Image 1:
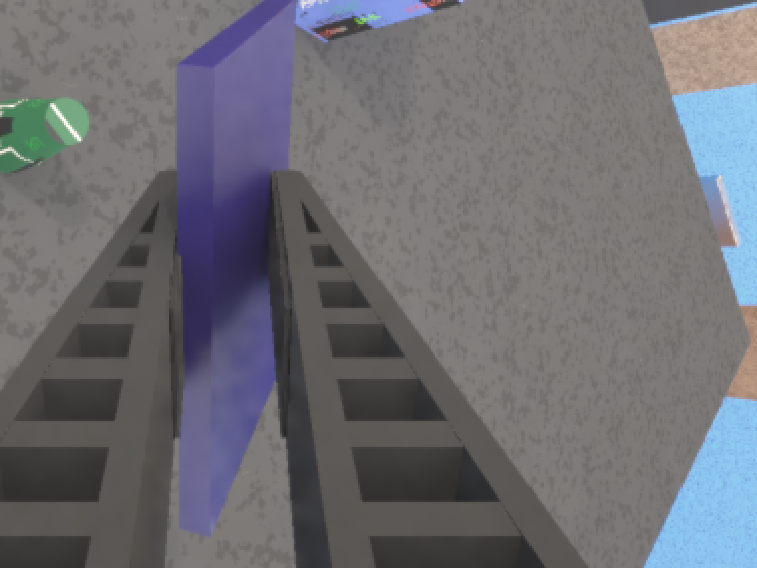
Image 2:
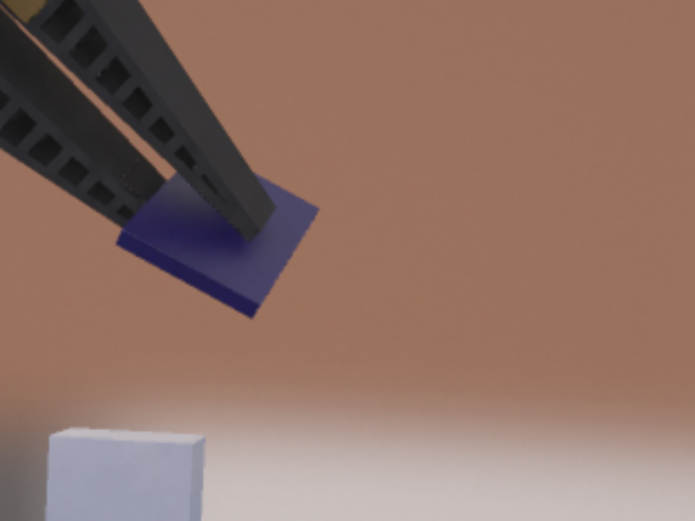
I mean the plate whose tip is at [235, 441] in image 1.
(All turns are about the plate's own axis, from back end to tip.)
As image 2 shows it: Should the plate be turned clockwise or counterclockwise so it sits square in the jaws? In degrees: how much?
18° clockwise

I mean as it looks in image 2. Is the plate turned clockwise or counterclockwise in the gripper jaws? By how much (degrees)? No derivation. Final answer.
18° counterclockwise

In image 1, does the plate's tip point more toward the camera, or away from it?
Away
